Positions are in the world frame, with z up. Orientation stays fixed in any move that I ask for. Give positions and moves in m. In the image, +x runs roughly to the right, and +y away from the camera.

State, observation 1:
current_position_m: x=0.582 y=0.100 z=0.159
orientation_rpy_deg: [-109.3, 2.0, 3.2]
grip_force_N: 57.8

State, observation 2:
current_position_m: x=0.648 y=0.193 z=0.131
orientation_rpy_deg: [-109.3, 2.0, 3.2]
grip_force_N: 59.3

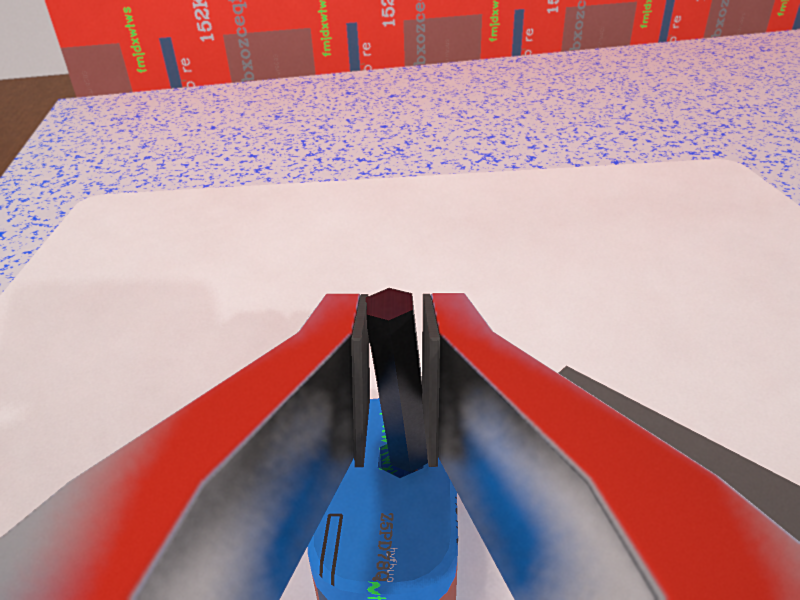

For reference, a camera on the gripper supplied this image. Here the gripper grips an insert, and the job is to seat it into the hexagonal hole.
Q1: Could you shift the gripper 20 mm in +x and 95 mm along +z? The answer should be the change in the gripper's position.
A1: x=0.020 y=0.000 z=0.095
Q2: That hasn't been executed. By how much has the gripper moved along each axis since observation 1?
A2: x=0.066 y=0.093 z=-0.028
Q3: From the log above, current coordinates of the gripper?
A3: x=0.648 y=0.193 z=0.131
